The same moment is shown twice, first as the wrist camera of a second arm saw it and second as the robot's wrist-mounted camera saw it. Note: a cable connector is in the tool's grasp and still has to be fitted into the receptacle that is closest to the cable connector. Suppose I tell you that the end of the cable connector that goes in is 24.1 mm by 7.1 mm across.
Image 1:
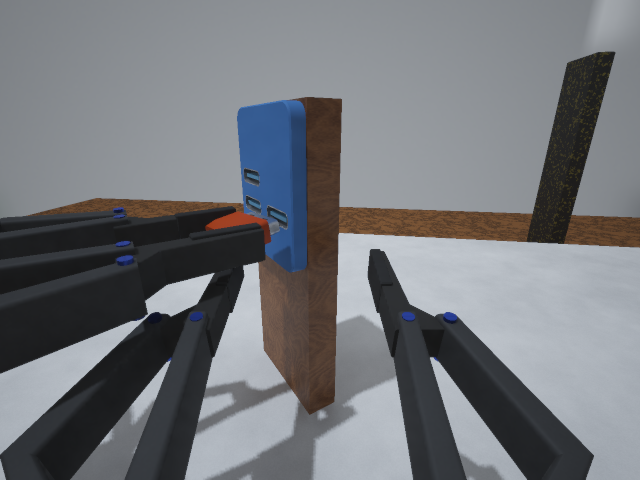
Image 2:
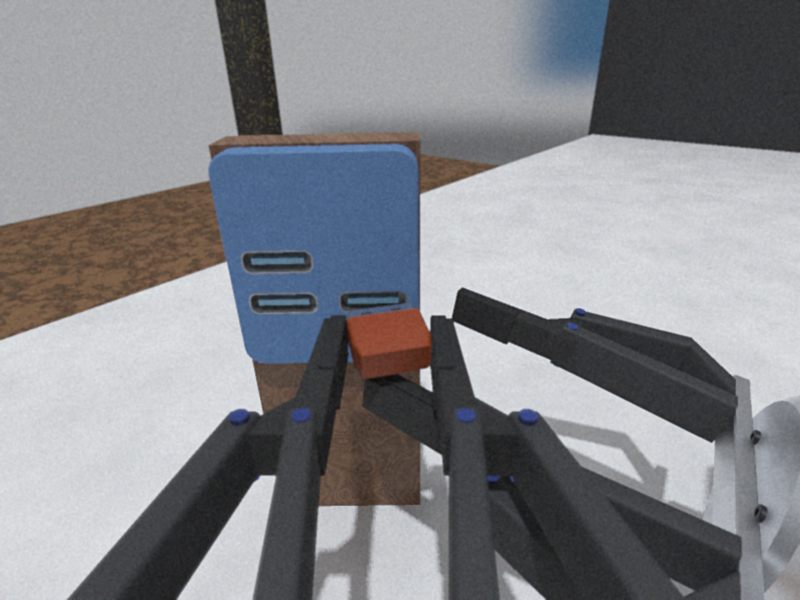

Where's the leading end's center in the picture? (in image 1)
x=264, y=221
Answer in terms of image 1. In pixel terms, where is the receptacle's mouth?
x=276, y=216
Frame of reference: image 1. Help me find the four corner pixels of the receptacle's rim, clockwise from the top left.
x=267, y=205, x=287, y=214, x=287, y=229, x=267, y=218
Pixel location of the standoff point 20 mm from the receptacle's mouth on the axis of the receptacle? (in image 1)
x=240, y=222
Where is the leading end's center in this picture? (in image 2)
x=379, y=314
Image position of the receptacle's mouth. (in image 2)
x=373, y=301
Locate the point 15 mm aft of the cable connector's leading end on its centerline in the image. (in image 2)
x=389, y=340
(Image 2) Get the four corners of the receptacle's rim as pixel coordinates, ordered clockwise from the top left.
x=339, y=293, x=405, y=292, x=405, y=310, x=341, y=311
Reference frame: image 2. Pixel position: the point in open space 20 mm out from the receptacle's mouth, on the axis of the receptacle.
x=370, y=329
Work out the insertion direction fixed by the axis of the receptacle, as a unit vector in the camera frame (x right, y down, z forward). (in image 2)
[0.00, -0.47, 0.88]
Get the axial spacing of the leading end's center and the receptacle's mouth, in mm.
8
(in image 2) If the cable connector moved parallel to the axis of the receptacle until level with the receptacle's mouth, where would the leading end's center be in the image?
x=380, y=303
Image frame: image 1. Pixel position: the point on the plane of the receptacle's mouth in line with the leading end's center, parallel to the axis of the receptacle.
x=279, y=219
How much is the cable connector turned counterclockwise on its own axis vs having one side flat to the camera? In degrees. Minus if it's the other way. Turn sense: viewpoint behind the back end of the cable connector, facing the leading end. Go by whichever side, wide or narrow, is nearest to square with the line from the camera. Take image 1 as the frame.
-24
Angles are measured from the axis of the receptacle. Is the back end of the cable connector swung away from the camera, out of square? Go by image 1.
No
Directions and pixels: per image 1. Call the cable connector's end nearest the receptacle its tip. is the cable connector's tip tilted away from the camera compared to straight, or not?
yes
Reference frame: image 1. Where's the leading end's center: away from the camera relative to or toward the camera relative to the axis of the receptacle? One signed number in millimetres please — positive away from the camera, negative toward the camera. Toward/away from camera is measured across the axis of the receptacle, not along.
-2
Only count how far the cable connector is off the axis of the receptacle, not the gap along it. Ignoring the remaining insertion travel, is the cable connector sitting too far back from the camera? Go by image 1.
No.
